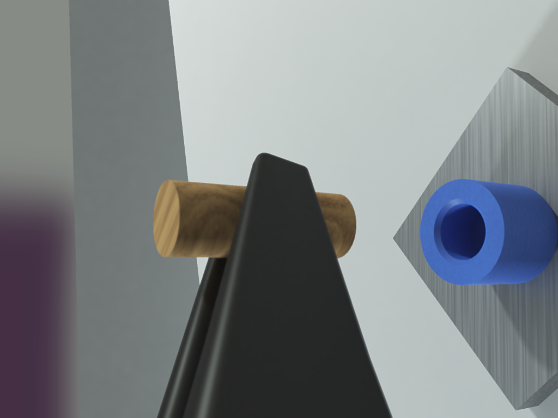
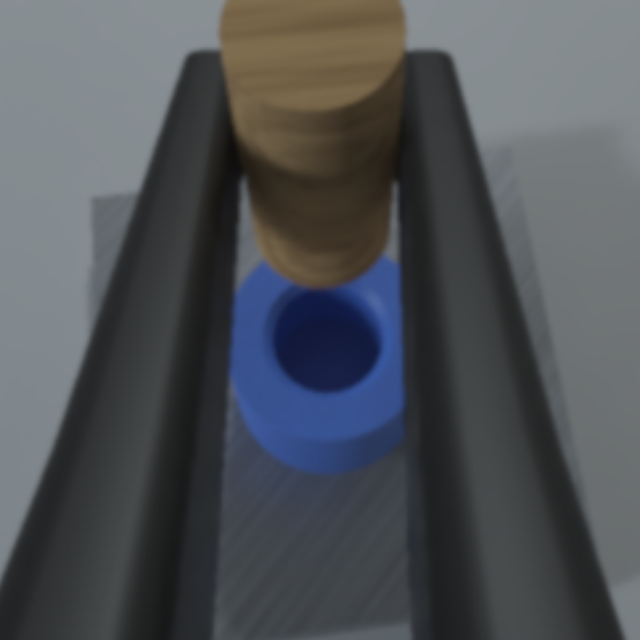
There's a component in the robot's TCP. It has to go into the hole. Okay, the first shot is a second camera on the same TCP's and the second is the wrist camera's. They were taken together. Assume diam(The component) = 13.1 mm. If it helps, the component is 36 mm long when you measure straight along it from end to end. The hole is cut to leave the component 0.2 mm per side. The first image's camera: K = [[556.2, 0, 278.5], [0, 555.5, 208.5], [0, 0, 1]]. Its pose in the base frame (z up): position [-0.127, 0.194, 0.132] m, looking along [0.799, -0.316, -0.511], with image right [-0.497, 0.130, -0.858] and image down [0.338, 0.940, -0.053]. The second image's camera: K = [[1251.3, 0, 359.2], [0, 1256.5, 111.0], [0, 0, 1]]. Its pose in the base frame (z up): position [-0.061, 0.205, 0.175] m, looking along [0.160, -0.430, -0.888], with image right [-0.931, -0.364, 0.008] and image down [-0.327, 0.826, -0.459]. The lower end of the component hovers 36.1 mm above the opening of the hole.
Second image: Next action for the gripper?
It's lined up and straight, so guide it straight in.
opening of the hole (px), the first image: (458, 231)
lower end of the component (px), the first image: (335, 226)
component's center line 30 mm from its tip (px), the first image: (197, 219)
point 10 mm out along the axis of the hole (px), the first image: (428, 230)
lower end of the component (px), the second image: (322, 222)
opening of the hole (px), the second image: (327, 335)
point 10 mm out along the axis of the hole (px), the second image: (326, 309)
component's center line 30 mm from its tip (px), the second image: (314, 68)
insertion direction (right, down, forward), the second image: [-0.01, 0.46, 0.89]
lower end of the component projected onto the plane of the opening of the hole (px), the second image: (328, 336)
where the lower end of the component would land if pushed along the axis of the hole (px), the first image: (459, 231)
